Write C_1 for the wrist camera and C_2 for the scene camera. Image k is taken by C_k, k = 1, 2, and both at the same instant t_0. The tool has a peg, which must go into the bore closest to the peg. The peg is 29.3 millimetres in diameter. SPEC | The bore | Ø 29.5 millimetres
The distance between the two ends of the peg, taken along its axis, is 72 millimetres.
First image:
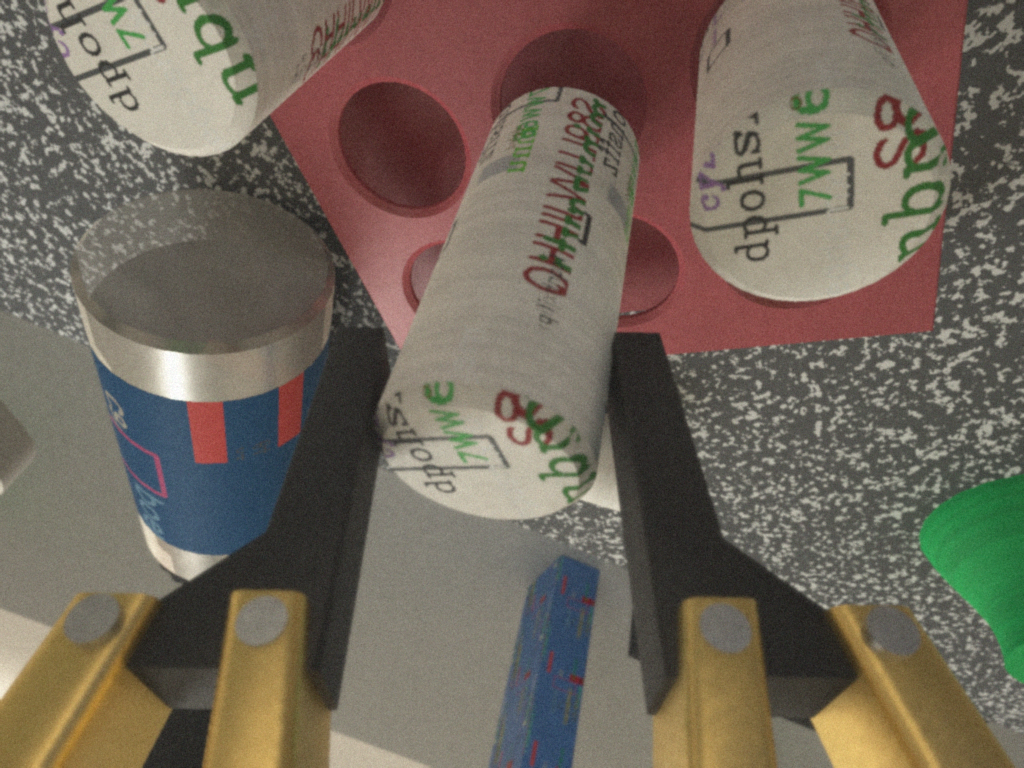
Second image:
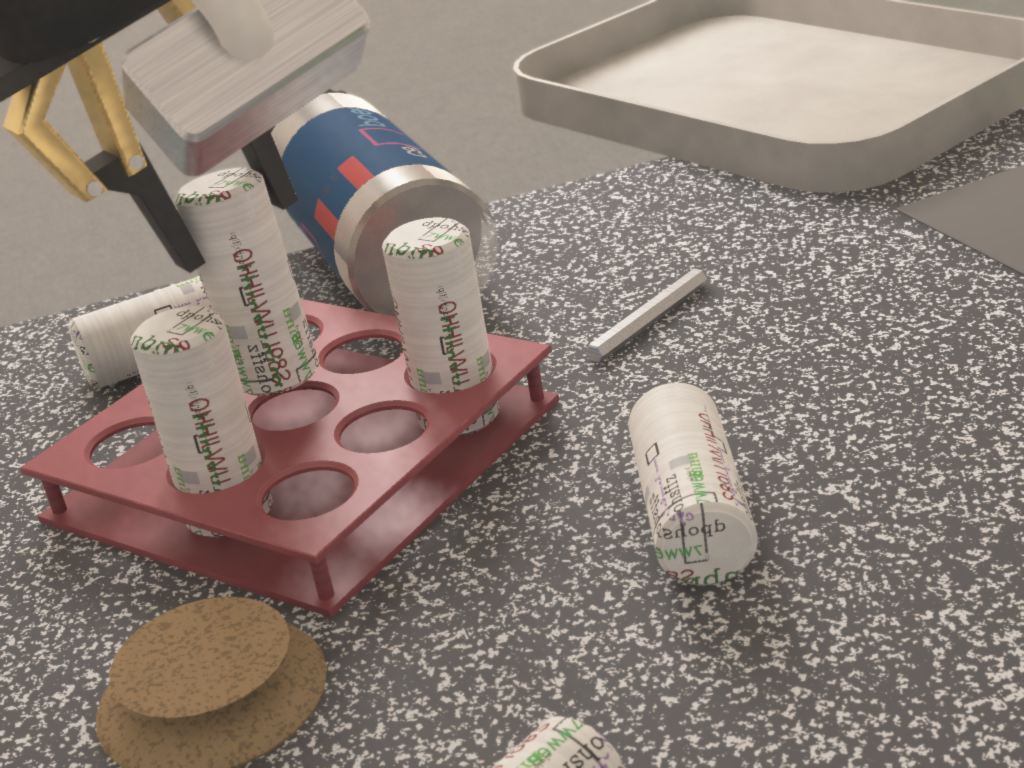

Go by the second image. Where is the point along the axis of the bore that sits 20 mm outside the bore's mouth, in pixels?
(280, 354)
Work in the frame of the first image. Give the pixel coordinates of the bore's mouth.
(570, 111)
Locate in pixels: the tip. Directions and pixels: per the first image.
(563, 156)
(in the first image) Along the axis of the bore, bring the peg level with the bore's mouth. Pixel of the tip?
(570, 134)
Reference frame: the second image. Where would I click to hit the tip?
(279, 377)
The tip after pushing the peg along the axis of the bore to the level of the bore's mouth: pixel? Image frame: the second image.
(285, 400)
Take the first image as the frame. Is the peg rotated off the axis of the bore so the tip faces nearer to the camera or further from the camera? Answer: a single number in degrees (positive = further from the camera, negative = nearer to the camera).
-5
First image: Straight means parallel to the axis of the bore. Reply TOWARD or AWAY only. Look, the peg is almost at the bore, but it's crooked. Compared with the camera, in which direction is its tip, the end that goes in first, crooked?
TOWARD
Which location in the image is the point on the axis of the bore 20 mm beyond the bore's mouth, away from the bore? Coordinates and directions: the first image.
(553, 159)
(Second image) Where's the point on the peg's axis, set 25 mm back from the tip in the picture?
(258, 312)
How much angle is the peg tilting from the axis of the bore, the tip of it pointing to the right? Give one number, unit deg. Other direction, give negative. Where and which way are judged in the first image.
-3
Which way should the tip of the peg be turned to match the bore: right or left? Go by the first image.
Right
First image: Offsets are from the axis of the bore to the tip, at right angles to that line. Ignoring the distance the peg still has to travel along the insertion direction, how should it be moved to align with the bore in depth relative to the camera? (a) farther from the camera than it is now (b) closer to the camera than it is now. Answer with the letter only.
b
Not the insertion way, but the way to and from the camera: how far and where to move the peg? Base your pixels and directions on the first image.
4.5 mm closer to the camera
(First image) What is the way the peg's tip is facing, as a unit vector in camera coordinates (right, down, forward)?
[0.20, -0.76, 0.62]
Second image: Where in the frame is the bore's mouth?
(292, 404)
